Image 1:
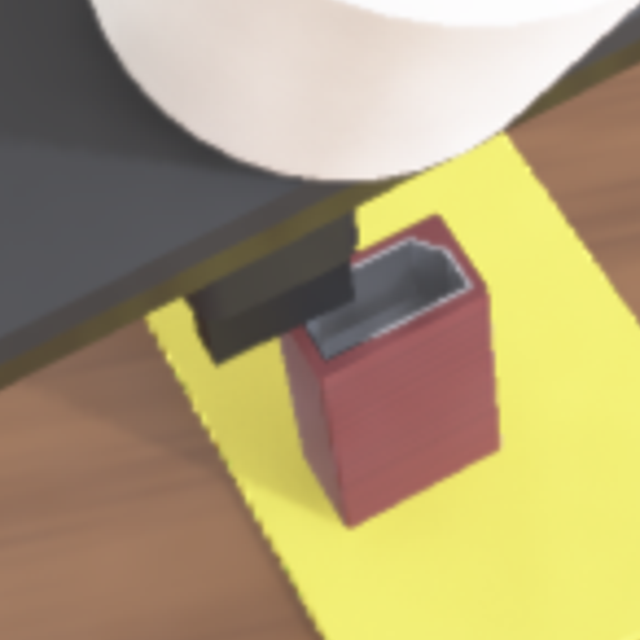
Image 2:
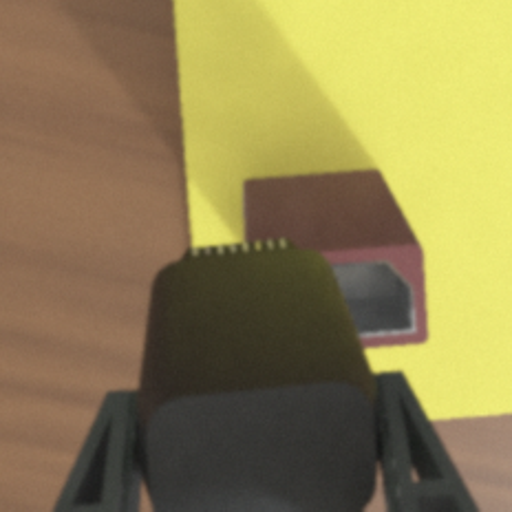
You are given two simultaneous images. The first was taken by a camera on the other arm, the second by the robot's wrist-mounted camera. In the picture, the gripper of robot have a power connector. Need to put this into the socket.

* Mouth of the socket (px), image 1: [379, 293]
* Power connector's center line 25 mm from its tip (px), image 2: [249, 346]
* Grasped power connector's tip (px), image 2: [240, 274]
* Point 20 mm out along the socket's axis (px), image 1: [367, 209]
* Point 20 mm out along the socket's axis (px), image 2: [353, 362]
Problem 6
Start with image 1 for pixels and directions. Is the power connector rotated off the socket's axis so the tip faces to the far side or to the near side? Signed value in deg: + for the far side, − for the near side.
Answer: -1
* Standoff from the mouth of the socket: 0 mm
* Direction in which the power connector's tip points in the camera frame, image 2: [-0.08, -0.06, 1.00]
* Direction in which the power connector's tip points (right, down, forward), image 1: [0.03, 0.65, 0.76]
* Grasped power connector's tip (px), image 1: [270, 307]
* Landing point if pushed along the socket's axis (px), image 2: [240, 273]
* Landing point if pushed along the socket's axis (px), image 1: [270, 309]
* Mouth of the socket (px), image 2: [337, 301]
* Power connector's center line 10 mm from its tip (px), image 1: [263, 264]
